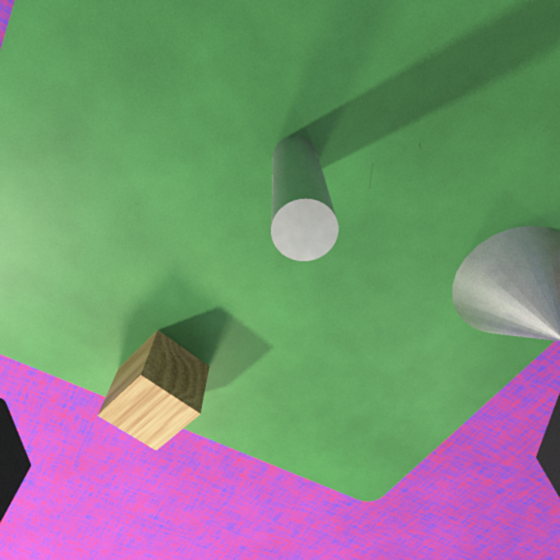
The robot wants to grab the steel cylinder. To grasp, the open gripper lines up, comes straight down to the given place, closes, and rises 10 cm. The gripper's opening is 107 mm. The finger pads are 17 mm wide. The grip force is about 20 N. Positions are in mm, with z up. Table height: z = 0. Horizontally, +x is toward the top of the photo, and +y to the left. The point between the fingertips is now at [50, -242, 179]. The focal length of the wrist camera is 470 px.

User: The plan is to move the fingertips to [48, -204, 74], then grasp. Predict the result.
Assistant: A finger hits the steel cylinder on the way in.
